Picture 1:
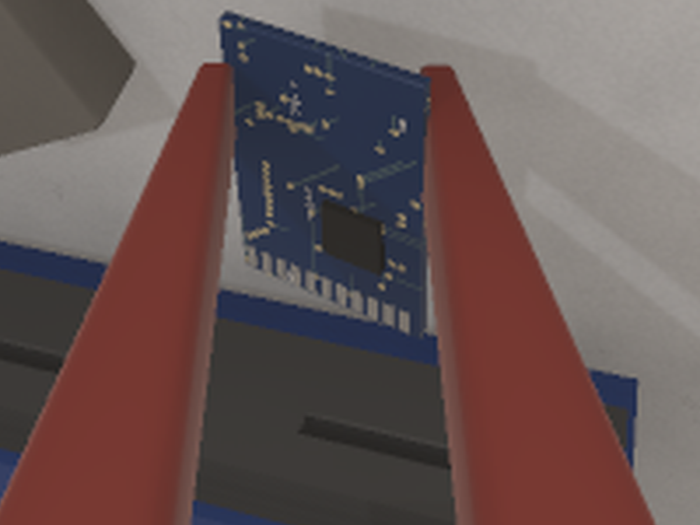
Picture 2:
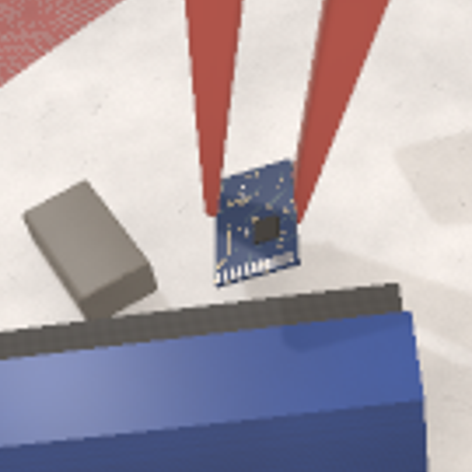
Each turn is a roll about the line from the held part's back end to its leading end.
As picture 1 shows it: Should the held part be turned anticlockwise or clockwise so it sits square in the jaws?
anticlockwise
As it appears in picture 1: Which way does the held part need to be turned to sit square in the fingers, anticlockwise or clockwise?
anticlockwise
